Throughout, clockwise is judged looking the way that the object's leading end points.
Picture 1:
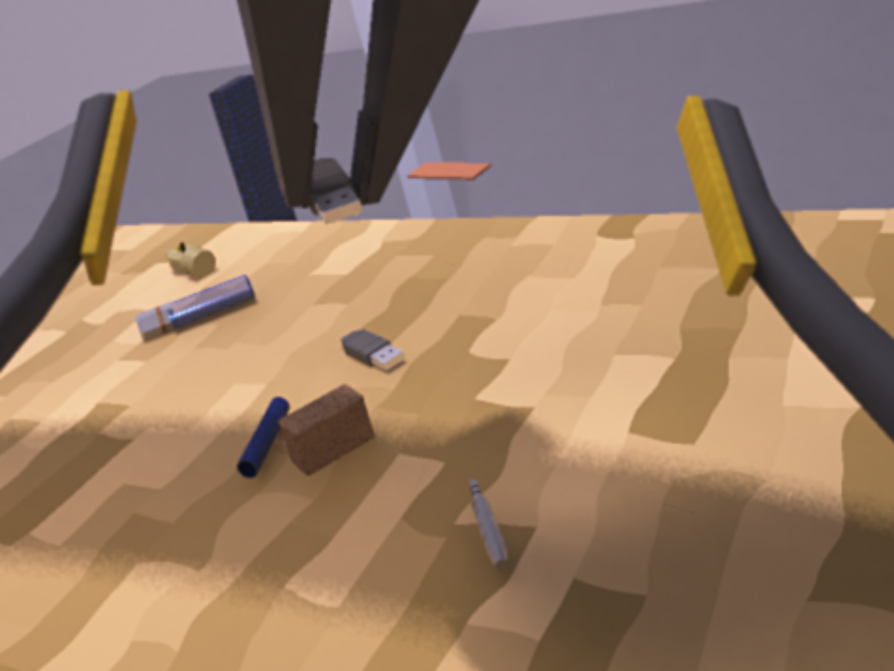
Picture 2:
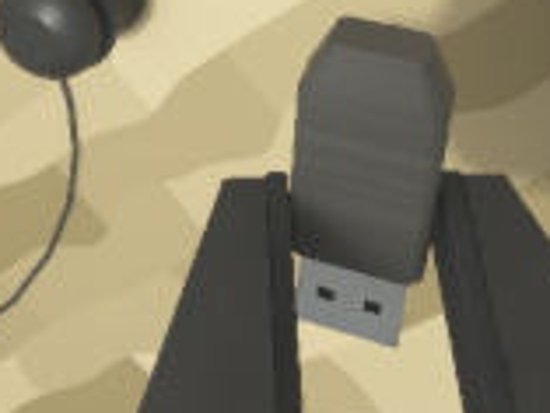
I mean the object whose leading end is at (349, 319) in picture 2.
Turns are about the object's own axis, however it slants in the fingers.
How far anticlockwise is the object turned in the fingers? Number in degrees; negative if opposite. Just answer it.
-19
